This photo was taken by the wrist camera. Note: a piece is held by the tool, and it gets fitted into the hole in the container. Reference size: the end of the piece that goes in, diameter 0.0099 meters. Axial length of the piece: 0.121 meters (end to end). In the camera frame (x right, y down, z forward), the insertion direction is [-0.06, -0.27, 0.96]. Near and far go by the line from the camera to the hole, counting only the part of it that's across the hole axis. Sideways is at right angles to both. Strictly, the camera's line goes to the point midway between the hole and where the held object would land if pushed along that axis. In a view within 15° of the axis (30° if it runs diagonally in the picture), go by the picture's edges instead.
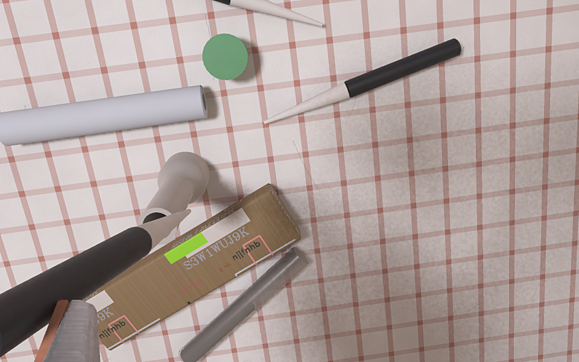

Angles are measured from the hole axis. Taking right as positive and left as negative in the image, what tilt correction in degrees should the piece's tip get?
-12.8°
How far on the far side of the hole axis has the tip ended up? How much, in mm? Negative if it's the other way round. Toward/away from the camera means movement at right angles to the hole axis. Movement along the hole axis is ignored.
-13.2
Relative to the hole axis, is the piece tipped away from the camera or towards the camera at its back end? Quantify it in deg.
Towards, 2.9 degrees
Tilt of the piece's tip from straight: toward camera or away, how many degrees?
Away, 2.9°
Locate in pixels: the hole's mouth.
(157, 226)
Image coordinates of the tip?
(189, 211)
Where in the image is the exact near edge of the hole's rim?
(163, 213)
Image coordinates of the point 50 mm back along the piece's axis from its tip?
(139, 240)
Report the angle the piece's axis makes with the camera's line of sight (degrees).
21.3 degrees
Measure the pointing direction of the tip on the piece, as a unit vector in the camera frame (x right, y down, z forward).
[0.11, -0.13, 0.99]
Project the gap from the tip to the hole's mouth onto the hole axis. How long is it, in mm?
2.2 mm
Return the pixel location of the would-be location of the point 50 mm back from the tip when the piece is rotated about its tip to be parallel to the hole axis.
(167, 262)
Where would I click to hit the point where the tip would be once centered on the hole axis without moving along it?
(156, 227)
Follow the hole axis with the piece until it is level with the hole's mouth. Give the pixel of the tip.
(189, 209)
